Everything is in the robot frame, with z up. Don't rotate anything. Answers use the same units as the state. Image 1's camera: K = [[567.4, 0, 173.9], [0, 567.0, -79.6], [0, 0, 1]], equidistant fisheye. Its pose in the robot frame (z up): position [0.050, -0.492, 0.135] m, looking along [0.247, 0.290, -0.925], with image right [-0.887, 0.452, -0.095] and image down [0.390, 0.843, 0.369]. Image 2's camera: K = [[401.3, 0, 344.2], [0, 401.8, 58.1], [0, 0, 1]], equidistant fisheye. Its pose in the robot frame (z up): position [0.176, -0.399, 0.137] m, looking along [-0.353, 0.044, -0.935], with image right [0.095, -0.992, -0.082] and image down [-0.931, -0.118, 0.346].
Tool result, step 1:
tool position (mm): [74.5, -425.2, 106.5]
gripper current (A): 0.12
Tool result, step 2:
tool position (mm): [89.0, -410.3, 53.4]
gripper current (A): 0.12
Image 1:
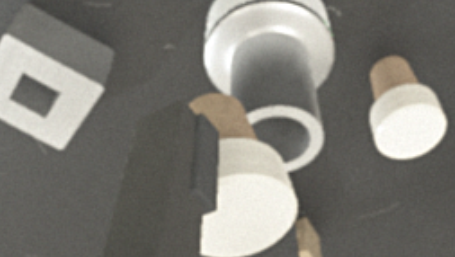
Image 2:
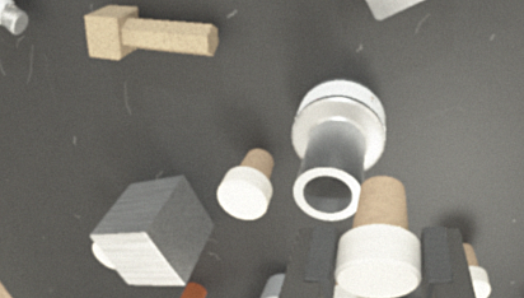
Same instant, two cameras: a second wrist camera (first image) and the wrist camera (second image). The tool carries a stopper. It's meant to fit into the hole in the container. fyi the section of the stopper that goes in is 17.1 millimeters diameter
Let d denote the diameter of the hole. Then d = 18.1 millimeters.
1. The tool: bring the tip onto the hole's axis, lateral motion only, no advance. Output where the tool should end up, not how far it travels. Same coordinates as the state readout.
[79.9, -392.2, 53.4]
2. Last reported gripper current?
0.12 A
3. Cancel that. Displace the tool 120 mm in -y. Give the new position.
[89.0, -530.3, 53.4]
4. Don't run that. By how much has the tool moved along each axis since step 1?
[14.5, 14.9, -53.1]
